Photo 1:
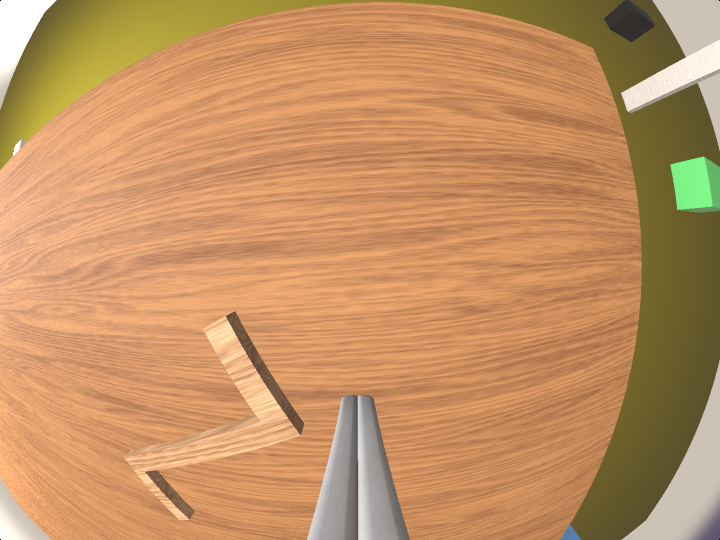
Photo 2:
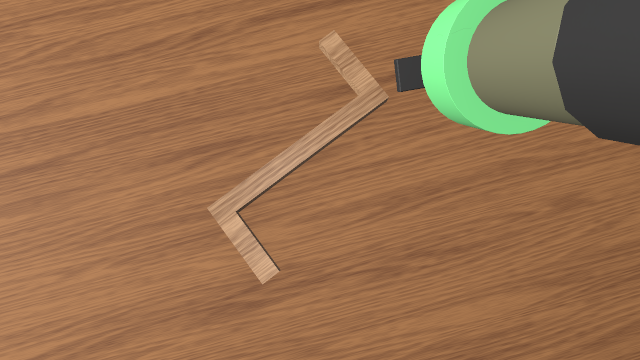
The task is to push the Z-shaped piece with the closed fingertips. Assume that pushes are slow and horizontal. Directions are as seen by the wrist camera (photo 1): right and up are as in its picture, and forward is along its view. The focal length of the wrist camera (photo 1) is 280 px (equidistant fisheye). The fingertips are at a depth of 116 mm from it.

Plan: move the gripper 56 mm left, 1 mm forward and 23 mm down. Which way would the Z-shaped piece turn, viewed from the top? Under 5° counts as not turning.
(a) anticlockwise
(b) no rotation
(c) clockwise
b

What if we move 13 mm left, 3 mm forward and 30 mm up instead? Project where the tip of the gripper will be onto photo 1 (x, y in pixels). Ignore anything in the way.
[327, 333]

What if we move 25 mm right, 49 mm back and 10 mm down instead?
[437, 483]
